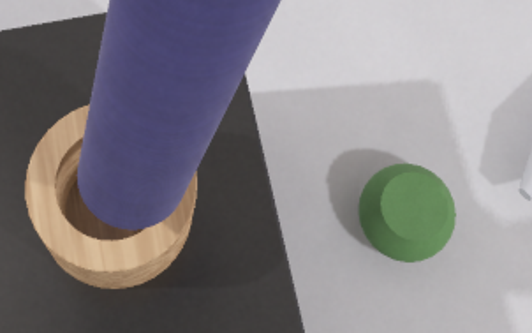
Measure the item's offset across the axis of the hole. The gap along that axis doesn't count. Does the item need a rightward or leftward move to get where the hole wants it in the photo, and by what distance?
Leftward, 5 mm

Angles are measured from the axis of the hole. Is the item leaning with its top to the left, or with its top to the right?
Top to the right

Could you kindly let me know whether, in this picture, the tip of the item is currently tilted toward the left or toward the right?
The tip is tilted toward the left.

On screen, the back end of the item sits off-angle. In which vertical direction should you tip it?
Down

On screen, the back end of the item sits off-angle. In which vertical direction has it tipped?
Up

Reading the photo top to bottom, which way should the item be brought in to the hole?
Toward the top

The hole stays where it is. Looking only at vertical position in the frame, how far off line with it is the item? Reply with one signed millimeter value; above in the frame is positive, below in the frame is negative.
-2 mm

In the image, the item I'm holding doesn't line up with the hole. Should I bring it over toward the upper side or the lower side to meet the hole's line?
upper
